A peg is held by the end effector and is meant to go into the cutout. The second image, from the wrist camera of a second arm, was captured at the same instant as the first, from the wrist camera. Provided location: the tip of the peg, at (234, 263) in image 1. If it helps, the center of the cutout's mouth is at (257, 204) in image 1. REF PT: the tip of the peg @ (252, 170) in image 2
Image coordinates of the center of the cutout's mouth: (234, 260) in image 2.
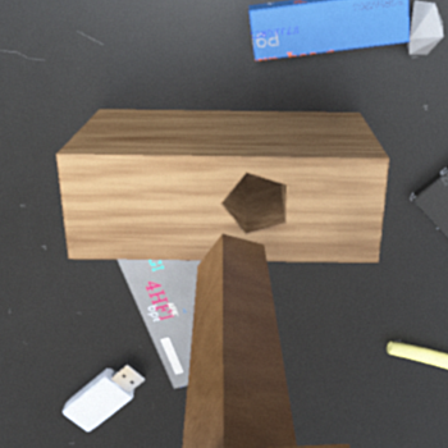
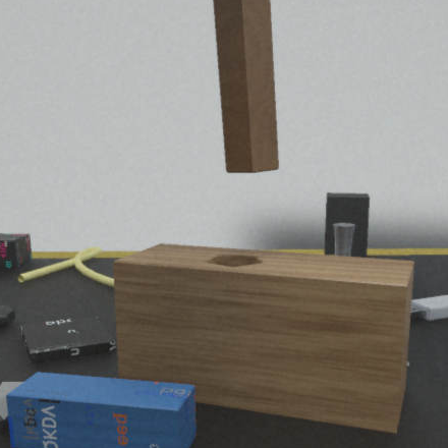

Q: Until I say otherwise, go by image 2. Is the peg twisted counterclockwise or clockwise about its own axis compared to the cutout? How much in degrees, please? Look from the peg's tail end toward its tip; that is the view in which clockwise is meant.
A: Counterclockwise, 1 degree
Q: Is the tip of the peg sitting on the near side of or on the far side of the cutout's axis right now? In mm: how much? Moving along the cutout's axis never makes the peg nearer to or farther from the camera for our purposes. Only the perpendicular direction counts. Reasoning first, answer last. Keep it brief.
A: Image 2: tip at (252, 170), cutout at (234, 260)
Image 1: tip at (234, 263), cutout at (257, 204)
Let g be the gap along the axis, d the offset away from image 2's camera, and s the offset to the right in image 2
s ≈ 6.7 mm
In image 2 it looks 32.6 mm out along the axis: 0.98 g + 0.21 d = 32.6
In image 1 it looks 16.2 mm out along the axis: 0.44 g + 0.86 d + 0.27 s = 16.2
Solving: g = 33.3 mm, d = -0.3 mm
=> Near side, 0.3 mm
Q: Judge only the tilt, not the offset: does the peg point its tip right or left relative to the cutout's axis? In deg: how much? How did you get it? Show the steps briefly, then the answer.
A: Tip at (252, 170)
50 mm back along its center line: (243, 23)
If it were straight, that would be at (253, 24)
The difference has a component of 10.2 px left
At about 2.91 px/mm, that's 10.2 / 2.91 = 3.5 mm
Its tail end leans asin(3.5 / 50) = 4° that way, so its tip points right
=> Right, 4 degrees
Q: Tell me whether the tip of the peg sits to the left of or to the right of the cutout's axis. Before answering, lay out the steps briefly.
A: Tip at (252, 170), cutout at (234, 260)
Gap along the axis ≈ 33.5 mm
Pushed straight in, it lands at (252, 260)
Its miss has a component of 17.6 px right
Scale that way ≈ 2.64 px/mm
Offset = 17.6 / 2.64 = 6.7 mm
=> Right
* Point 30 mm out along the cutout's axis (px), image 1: (257, 251)
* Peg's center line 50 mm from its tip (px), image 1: (240, 398)
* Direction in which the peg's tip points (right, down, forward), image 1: [-0.06, -0.29, 0.95]
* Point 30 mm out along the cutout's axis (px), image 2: (234, 180)
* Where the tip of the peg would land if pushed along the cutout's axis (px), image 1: (237, 208)
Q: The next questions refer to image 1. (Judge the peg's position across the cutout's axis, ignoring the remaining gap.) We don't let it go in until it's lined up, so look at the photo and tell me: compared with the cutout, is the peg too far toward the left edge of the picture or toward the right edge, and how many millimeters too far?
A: Toward the left edge, 6.4 mm
